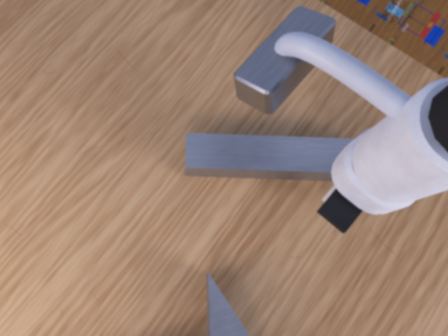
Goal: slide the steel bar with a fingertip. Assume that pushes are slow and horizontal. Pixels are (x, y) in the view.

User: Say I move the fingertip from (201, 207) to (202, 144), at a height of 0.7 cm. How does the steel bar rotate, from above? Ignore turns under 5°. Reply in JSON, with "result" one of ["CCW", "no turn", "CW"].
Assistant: {"result": "CW"}
